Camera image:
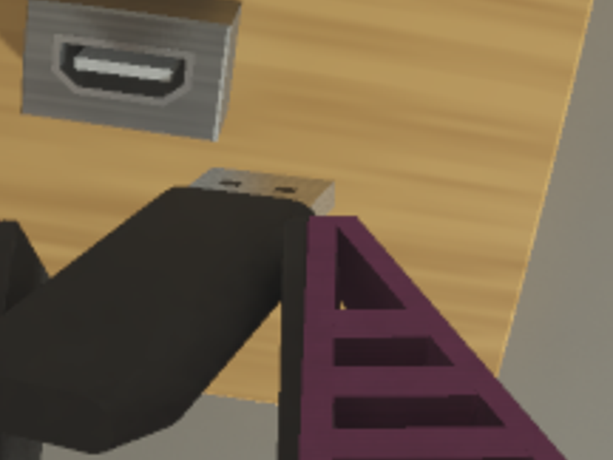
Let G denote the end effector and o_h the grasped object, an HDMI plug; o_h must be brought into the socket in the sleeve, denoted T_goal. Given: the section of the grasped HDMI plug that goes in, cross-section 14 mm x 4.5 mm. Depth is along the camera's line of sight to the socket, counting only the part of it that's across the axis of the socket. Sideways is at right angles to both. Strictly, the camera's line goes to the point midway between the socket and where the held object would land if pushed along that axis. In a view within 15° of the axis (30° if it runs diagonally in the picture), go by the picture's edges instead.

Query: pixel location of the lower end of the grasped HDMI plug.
[274, 192]
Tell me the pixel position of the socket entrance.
[121, 71]
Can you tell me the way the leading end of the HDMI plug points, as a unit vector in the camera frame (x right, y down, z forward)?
[0.30, -0.39, 0.87]
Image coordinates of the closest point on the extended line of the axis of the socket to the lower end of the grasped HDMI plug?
[102, 98]
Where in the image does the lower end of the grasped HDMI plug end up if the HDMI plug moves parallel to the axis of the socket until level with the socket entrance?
[280, 159]
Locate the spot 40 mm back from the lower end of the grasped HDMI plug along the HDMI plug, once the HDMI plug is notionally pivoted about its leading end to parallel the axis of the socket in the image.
[234, 410]
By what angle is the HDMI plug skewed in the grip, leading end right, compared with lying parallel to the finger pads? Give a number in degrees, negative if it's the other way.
+18
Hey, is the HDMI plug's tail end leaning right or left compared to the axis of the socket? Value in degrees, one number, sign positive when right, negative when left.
-17
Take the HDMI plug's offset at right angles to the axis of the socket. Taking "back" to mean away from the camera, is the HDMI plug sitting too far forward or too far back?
too far back
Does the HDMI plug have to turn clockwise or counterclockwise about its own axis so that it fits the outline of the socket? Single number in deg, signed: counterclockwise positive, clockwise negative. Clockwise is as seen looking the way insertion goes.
-10
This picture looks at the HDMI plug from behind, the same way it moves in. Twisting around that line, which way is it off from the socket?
Counterclockwise.
